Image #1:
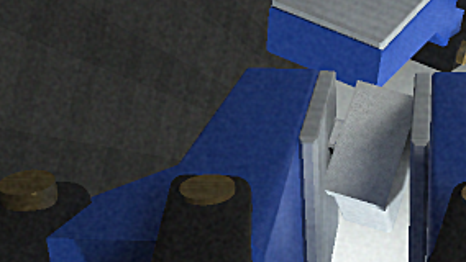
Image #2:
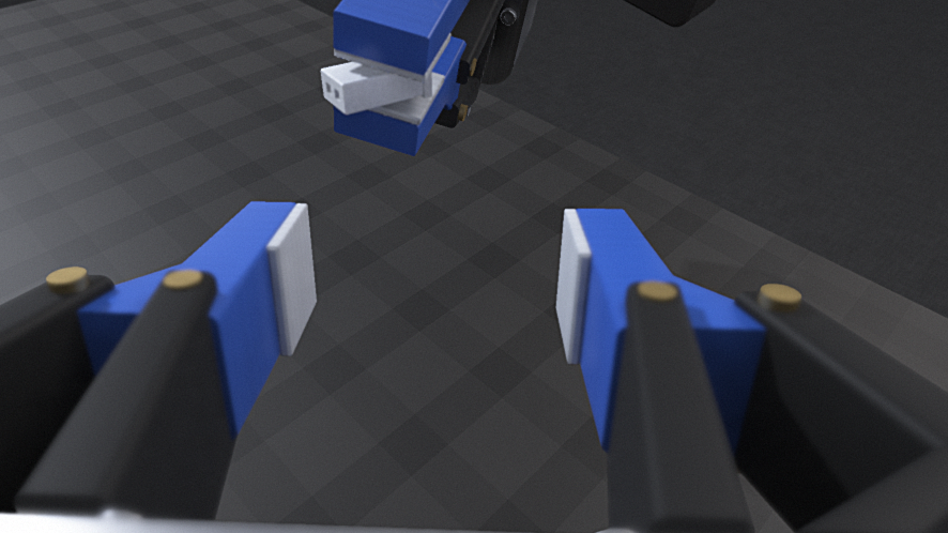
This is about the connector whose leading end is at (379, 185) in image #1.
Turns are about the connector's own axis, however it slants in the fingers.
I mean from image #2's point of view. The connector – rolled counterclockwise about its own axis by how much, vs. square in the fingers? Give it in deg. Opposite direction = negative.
16
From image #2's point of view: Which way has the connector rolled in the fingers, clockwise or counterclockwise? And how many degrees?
counterclockwise, 16 degrees
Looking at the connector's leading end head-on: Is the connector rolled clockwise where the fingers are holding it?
no
